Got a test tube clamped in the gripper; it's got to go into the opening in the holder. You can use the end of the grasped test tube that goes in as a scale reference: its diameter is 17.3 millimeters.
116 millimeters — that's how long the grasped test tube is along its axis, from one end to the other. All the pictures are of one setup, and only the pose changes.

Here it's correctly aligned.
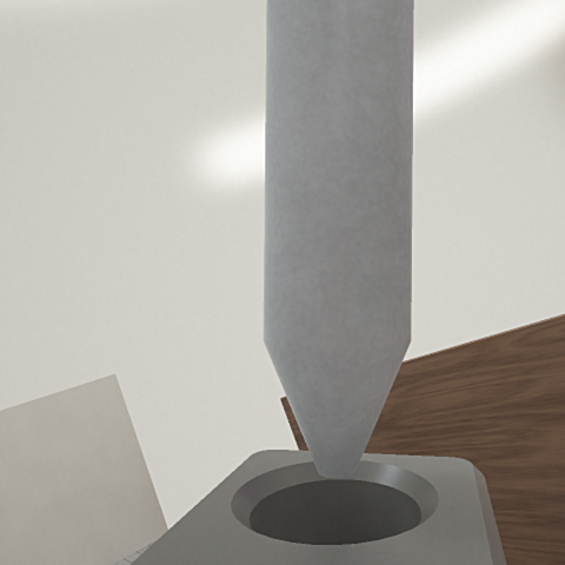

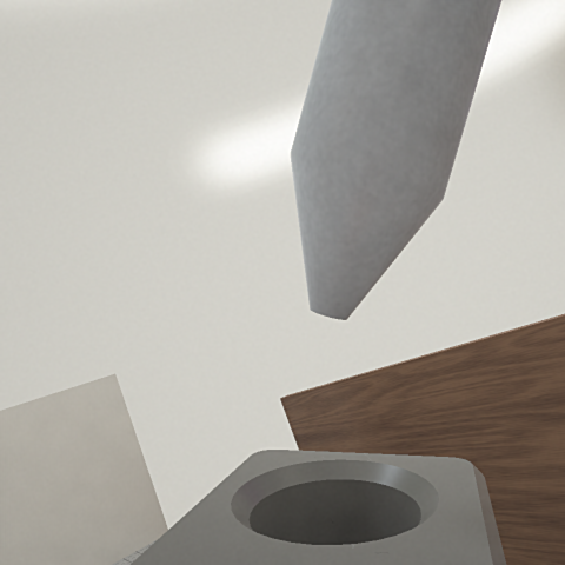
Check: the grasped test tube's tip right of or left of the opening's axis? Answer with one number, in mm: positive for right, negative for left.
-1.1

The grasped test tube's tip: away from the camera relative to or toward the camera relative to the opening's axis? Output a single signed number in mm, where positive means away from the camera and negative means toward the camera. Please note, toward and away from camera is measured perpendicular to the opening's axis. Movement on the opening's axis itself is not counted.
-3.3
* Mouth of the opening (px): (336, 494)
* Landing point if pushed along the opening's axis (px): (326, 506)
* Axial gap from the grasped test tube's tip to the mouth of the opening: 21.3 mm

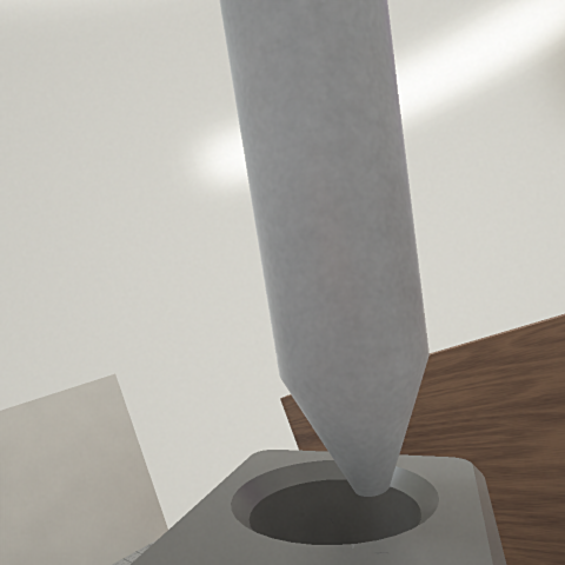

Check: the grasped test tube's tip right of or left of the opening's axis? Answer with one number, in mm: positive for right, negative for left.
4.2

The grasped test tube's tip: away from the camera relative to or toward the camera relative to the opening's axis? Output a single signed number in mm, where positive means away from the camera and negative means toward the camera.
0.7
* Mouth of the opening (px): (336, 494)
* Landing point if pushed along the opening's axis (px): (372, 491)
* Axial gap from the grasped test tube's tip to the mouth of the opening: 0.6 mm

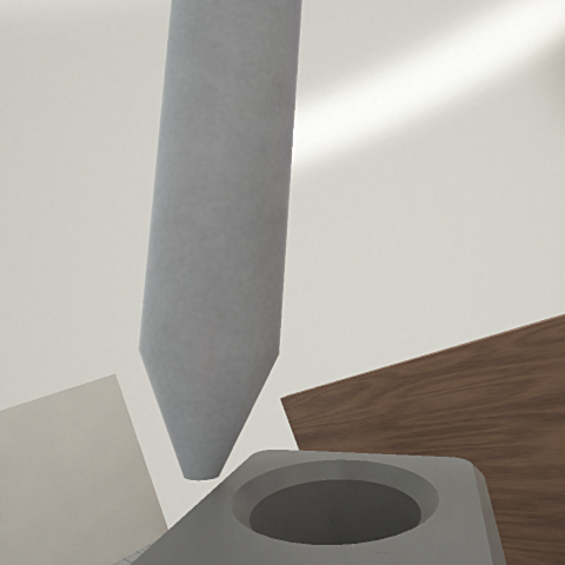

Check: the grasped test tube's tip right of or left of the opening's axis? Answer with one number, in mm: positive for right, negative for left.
-16.1

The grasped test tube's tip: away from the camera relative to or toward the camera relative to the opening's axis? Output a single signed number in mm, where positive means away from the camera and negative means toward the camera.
8.0
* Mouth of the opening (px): (336, 494)
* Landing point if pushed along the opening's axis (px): (201, 478)
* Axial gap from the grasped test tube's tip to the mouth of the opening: 0.4 mm

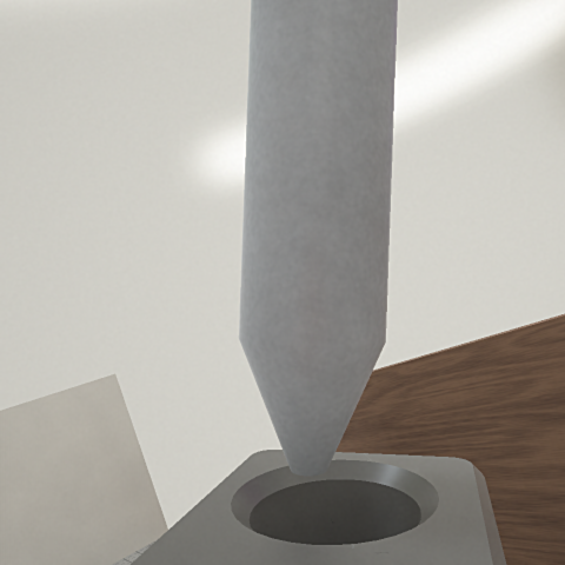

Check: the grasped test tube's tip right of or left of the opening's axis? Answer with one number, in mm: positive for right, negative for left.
-3.3

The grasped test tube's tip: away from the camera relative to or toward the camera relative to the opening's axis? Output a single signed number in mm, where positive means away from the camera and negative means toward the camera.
1.0
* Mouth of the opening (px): (336, 494)
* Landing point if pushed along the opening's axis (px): (308, 491)
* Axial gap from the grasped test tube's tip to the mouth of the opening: 2.6 mm

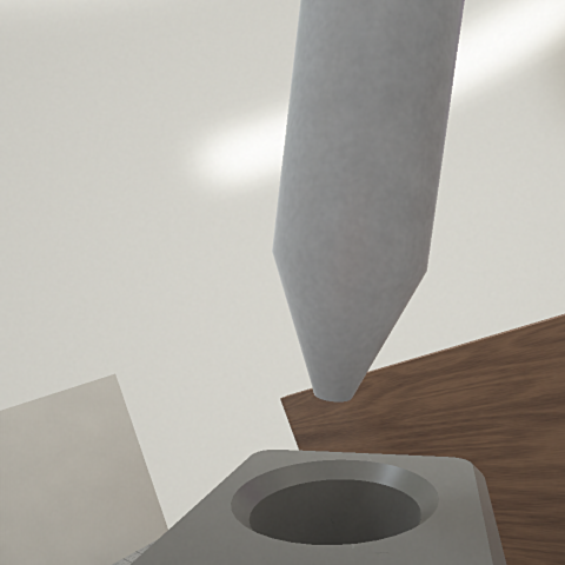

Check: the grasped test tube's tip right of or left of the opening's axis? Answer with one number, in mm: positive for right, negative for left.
-0.5

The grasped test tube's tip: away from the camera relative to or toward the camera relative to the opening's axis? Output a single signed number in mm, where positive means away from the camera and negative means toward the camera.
-1.8
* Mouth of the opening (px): (336, 494)
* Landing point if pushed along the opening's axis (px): (332, 500)
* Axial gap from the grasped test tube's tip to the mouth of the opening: 12.0 mm

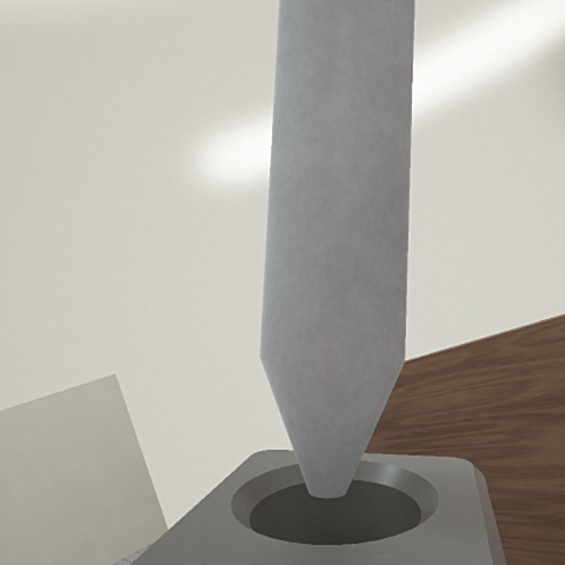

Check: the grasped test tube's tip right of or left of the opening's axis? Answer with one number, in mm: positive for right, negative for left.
-1.1

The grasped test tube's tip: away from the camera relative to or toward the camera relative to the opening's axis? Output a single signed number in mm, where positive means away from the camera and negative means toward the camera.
-0.3
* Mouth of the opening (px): (336, 494)
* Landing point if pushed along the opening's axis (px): (327, 495)
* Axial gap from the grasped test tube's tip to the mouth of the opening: 0.4 mm

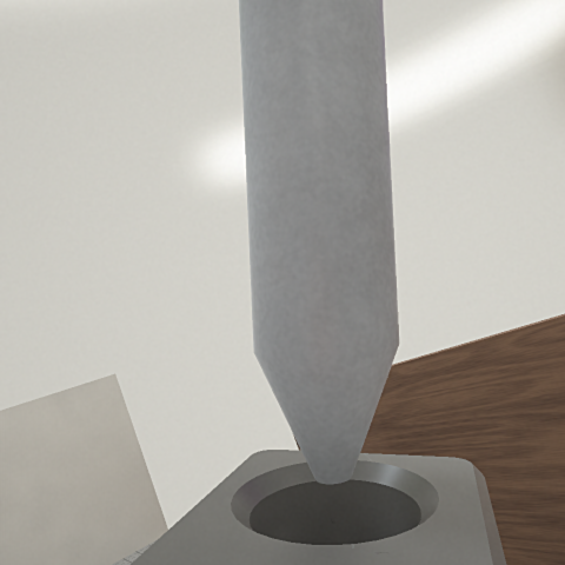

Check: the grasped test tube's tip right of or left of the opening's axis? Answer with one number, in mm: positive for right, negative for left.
-0.4

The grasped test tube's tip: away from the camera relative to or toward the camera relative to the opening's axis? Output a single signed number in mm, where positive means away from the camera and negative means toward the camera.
0.7
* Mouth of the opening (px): (336, 494)
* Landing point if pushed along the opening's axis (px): (333, 491)
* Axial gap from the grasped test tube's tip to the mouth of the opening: 1.7 mm
